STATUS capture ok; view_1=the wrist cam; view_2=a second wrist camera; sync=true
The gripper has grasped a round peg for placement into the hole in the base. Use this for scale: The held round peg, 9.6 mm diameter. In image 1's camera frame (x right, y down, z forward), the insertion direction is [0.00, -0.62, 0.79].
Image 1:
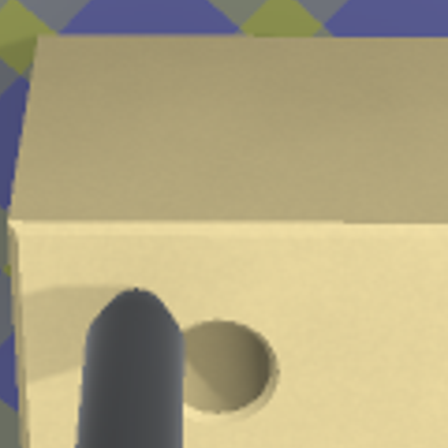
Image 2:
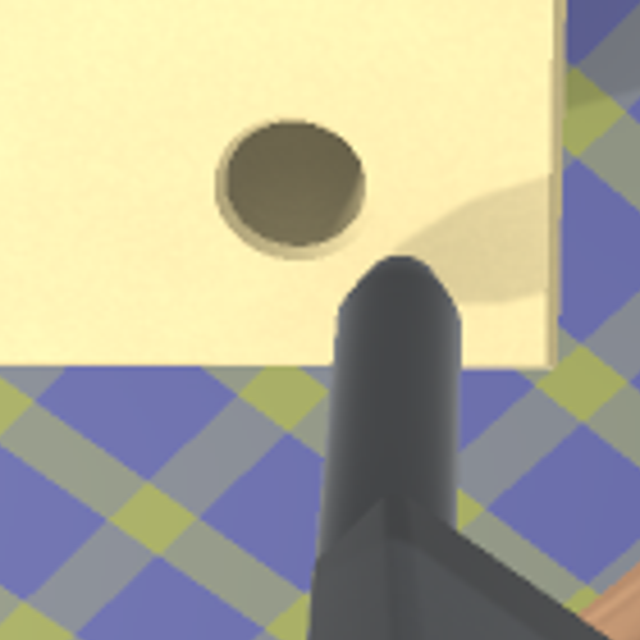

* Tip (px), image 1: (136, 314)
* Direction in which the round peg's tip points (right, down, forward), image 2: [0.00, -0.62, 0.79]
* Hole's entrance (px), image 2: (295, 189)
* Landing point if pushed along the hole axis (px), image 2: (401, 277)
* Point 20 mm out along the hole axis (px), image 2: (278, 327)
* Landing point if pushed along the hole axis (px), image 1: (137, 306)
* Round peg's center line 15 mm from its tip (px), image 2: (395, 392)
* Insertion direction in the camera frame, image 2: [0.00, -0.62, 0.79]
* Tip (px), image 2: (400, 288)
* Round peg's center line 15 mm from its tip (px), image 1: (131, 397)
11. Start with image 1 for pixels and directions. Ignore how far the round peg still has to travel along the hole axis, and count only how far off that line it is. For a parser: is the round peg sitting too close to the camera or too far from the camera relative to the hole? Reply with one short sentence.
It is too close to the camera.
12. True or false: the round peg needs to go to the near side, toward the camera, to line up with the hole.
False
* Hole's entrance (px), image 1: (217, 373)
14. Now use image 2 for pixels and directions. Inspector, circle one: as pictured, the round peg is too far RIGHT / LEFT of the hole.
Right
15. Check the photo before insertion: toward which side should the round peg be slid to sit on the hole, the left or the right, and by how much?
The left, 9 mm
